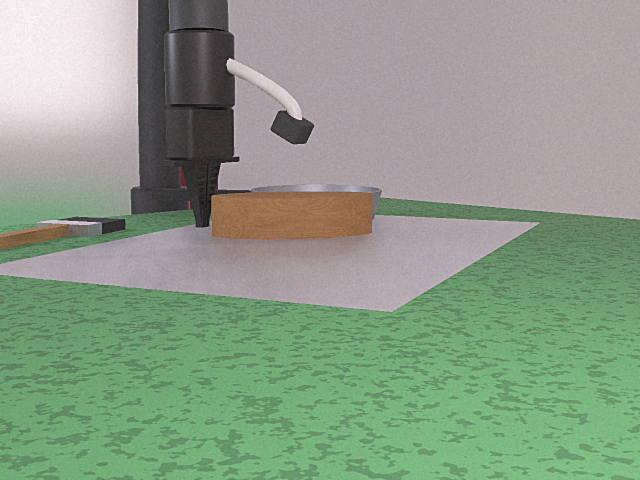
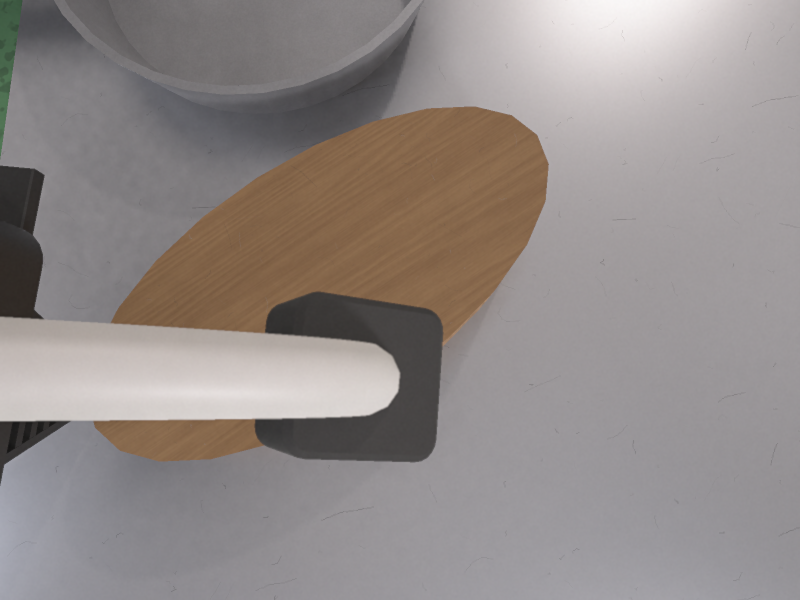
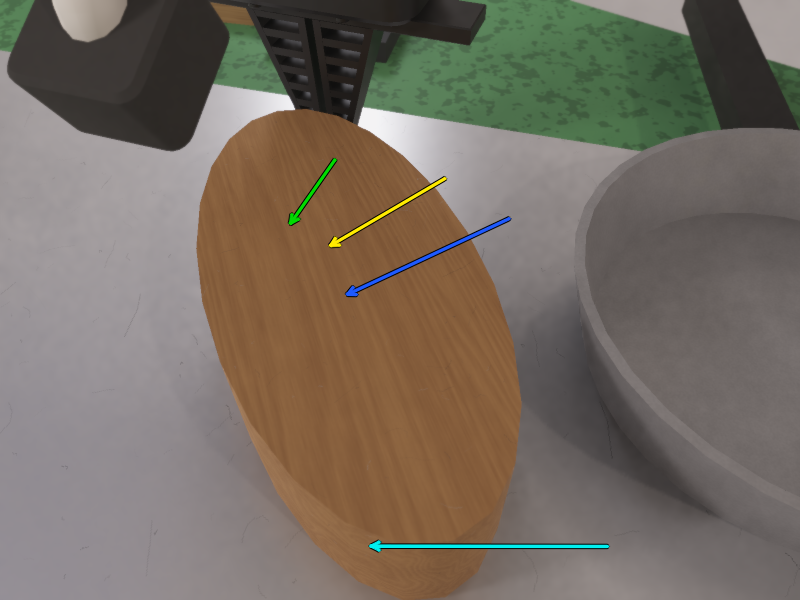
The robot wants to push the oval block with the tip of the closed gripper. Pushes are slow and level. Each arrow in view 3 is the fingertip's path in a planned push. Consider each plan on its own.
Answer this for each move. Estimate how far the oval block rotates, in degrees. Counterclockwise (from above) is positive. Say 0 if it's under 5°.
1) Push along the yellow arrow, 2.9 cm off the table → 20
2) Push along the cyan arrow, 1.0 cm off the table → -23
